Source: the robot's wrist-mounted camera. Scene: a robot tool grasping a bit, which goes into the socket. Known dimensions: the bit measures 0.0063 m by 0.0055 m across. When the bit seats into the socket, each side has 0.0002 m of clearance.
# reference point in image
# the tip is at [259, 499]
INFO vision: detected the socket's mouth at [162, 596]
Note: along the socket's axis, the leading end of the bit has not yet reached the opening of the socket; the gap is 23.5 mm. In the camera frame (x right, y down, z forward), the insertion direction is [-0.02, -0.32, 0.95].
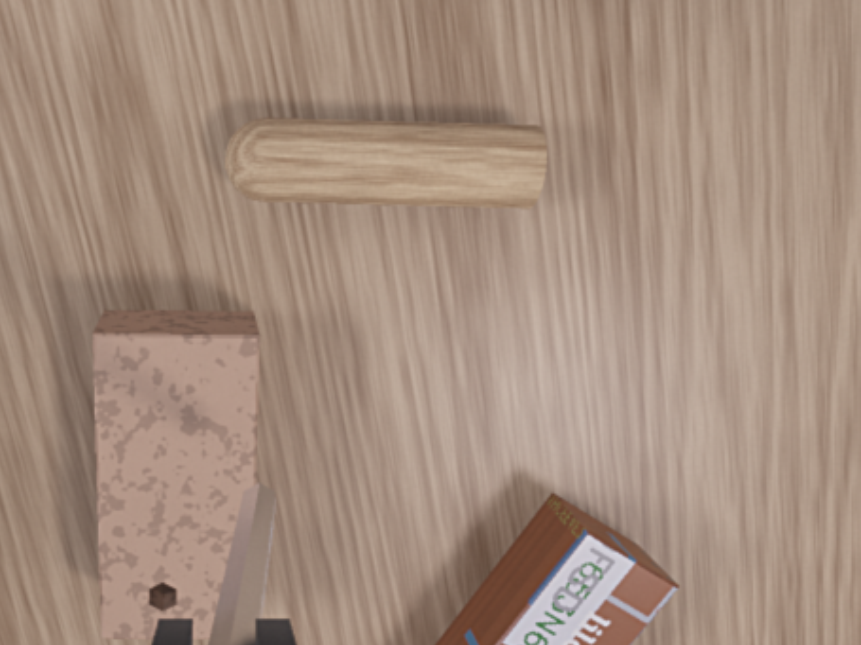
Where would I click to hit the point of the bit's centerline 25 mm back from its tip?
[250, 552]
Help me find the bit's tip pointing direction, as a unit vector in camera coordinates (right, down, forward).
[0.09, -0.25, 0.96]
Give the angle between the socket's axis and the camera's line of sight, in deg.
28
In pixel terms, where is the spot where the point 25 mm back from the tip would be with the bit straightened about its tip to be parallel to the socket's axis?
[268, 563]
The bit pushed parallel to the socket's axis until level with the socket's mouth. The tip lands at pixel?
[253, 453]
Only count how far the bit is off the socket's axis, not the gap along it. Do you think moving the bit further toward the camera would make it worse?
Yes
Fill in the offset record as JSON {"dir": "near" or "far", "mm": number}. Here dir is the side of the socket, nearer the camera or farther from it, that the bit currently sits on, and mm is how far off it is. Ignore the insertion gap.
{"dir": "near", "mm": 30.9}
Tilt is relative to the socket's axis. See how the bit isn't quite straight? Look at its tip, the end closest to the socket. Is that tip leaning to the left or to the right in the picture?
Right
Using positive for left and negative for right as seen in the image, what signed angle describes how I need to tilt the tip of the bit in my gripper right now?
6°
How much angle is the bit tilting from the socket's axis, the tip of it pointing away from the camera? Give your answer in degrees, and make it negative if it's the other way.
4
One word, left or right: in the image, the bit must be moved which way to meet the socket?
left
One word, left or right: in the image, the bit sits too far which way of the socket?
right
